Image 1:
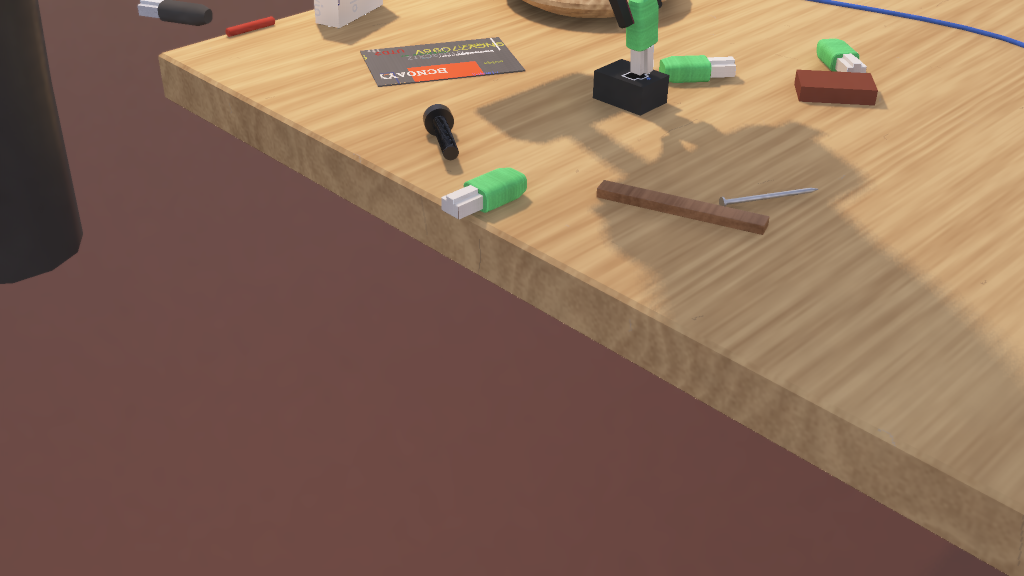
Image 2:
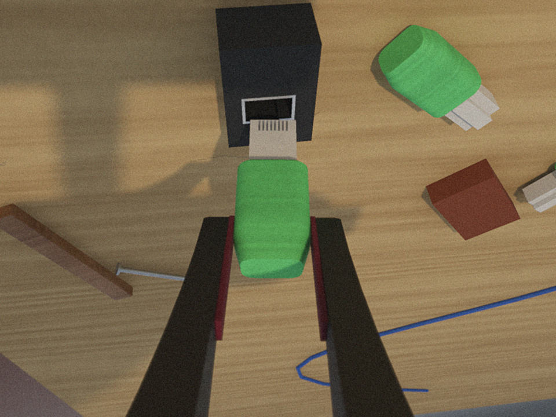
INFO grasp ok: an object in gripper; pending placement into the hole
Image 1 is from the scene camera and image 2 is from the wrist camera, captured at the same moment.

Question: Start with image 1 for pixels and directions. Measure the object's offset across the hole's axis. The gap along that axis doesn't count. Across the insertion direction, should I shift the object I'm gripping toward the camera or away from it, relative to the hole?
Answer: I should shift it away from the camera.
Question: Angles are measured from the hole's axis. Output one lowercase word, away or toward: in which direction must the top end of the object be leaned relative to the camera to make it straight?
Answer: away
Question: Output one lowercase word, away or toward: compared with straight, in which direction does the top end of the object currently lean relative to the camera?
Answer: toward
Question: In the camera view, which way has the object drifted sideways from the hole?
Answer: To the right
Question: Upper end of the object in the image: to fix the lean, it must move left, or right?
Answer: right
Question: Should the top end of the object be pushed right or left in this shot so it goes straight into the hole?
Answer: Right.
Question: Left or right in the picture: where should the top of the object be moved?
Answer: Right
